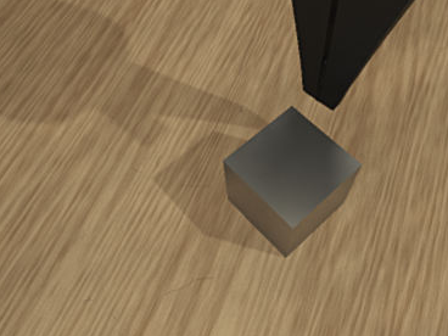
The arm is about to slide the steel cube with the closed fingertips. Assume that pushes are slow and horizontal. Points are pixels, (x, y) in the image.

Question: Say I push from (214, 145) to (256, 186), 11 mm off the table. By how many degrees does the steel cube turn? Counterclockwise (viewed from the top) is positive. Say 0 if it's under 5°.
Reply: 20
